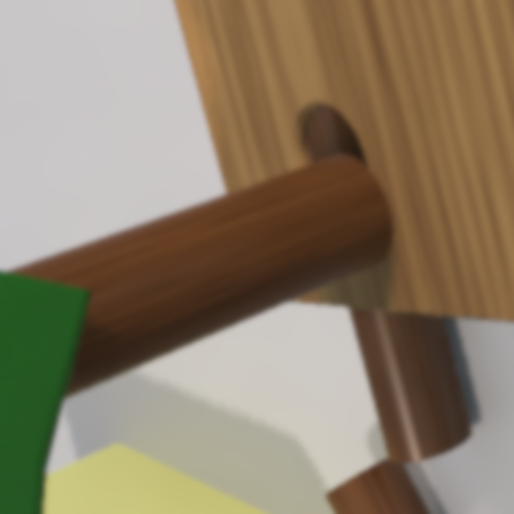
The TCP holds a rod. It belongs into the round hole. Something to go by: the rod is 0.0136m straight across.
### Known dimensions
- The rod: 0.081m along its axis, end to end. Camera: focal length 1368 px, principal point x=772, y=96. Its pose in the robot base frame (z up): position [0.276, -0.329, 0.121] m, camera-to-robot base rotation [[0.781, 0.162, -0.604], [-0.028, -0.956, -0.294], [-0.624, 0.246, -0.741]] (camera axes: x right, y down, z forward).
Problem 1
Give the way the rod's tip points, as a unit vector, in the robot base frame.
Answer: [-0.03, 0.01, -1.00]
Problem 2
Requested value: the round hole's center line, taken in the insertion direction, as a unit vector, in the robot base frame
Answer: [0.00, 0.00, -1.00]
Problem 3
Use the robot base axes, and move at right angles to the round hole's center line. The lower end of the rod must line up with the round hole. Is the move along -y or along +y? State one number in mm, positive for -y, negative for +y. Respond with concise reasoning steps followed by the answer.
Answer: Move toward the bottom of the picture ≈ -6.1 mm, along [0.38, -0.92, 0.00]
Move to the far side ≈ 2.2 mm, along [-0.92, -0.38, 0.00]
y: -6.1 × -0.92 + 2.2 × -0.38 = 4.8 mm
Final answer: -4.8
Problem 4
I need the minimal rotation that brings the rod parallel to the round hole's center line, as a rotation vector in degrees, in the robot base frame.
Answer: [-1, -2, 0]
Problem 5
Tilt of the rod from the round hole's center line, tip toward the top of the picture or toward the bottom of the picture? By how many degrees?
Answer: Up, 1°
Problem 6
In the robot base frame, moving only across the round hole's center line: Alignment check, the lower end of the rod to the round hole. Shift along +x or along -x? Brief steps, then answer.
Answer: Move toward the bottom of the picture ≈ -6.1 mm, along [0.38, -0.92, 0.00]
Move to the far side ≈ 2.2 mm, along [-0.92, -0.38, 0.00]
x: -6.1 × 0.38 + 2.2 × -0.92 = -4.3 mm
Final answer: -x
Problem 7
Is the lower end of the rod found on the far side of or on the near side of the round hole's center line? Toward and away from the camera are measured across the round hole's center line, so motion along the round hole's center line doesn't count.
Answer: Near side
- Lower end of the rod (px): x=355, y=209
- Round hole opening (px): x=331, y=162
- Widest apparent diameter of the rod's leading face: 116 px
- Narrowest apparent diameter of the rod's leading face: 64 px
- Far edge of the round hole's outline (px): x=303, y=173
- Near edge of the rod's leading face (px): x=387, y=199
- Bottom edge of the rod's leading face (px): x=376, y=264
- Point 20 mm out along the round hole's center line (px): x=169, y=215
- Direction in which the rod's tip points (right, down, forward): [0.60, -0.26, 0.76]
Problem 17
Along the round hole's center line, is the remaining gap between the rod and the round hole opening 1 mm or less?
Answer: Yes
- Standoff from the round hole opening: 0.4 mm
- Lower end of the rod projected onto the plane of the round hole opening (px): x=358, y=208
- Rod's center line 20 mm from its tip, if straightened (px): x=194, y=268
